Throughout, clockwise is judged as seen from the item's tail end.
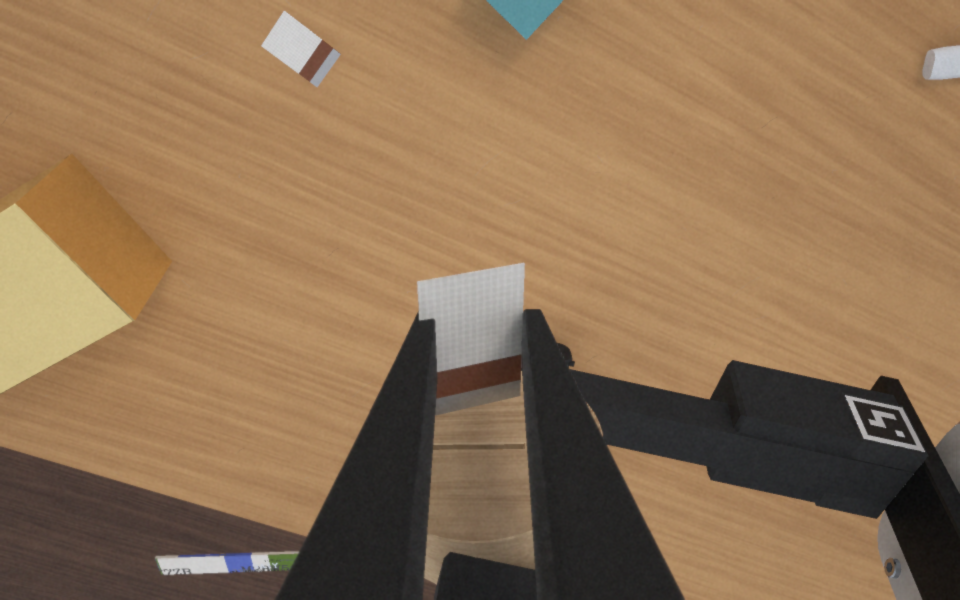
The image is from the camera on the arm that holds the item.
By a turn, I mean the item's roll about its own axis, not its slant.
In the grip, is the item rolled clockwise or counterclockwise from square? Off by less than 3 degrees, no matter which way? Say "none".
counterclockwise
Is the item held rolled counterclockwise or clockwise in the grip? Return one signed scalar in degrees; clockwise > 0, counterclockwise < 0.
-20
